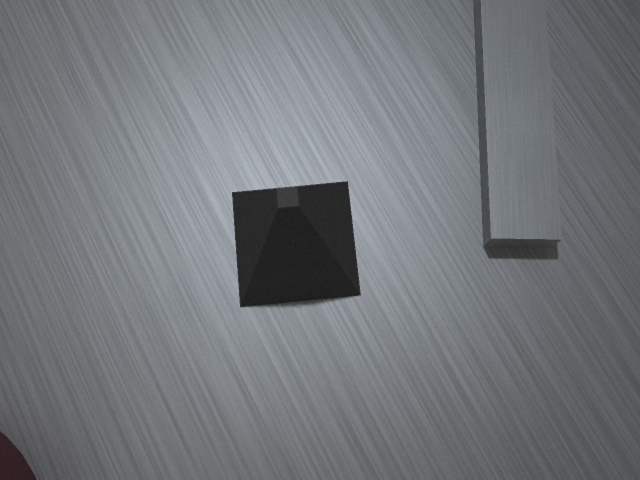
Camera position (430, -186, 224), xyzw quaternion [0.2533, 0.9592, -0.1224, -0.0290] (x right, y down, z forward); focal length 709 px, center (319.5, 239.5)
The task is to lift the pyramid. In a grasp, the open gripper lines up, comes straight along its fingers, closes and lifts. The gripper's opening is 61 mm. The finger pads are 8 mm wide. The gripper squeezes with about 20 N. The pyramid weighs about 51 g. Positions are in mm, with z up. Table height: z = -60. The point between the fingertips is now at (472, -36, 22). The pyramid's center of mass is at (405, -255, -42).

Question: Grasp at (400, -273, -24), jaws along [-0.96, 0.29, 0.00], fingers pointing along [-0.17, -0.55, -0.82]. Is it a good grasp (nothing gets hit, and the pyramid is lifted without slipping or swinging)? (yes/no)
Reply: no
